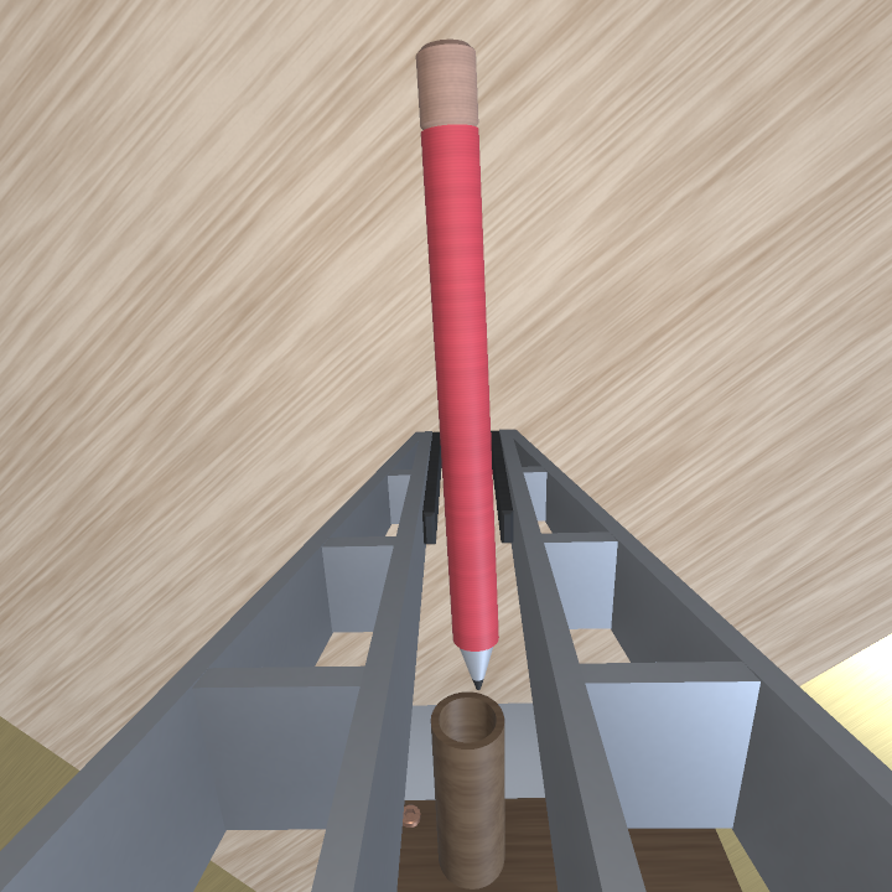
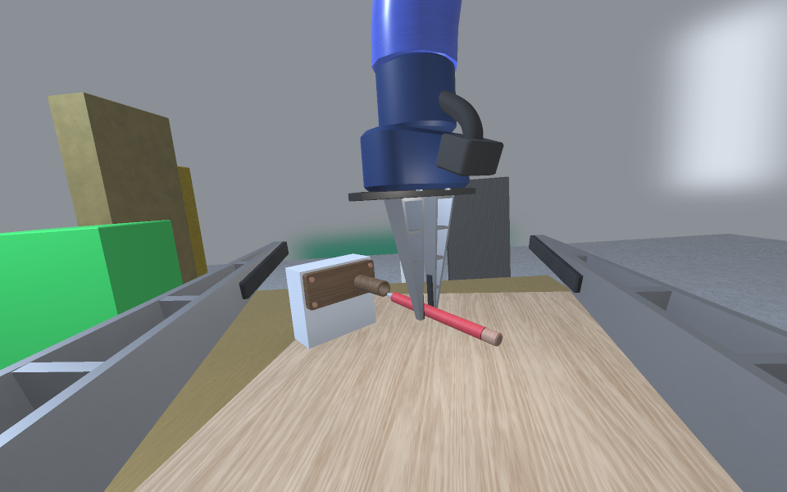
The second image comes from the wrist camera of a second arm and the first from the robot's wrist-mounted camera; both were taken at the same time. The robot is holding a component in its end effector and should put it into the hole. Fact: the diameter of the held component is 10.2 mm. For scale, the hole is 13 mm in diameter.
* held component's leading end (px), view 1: (478, 688)
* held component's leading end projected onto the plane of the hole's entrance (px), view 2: (382, 292)
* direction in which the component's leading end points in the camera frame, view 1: [0.06, 0.96, 0.28]
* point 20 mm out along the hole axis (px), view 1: (465, 647)
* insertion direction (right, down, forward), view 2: [-0.65, -0.07, 0.75]
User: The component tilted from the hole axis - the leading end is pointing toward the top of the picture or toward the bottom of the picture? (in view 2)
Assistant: up
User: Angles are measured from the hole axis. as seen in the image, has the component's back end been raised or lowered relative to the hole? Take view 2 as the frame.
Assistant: it's been lowered.
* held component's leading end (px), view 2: (385, 293)
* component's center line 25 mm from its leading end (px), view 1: (473, 590)
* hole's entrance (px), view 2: (384, 288)
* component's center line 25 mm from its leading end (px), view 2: (402, 300)
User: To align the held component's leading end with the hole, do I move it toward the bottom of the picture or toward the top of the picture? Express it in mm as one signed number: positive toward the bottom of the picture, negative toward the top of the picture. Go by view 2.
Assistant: -4.0
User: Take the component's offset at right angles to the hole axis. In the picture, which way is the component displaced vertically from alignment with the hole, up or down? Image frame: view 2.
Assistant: Down
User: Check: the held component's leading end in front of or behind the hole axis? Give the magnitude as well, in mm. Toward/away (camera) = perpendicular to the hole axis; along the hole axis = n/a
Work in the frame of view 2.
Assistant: 1.0 mm in front
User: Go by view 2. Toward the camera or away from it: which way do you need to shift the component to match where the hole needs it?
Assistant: Away
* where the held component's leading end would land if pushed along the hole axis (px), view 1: (478, 708)
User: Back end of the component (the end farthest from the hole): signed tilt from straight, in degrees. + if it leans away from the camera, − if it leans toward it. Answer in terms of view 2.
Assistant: 4°
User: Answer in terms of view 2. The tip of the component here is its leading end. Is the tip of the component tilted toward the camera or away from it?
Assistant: toward
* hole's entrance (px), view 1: (467, 719)
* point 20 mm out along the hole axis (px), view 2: (396, 292)
